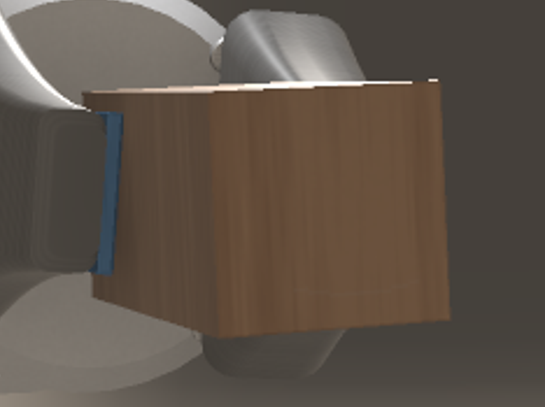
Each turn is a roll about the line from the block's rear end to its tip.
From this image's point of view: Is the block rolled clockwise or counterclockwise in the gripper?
Counterclockwise
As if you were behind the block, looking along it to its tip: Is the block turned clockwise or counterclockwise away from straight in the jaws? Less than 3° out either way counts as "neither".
Clockwise
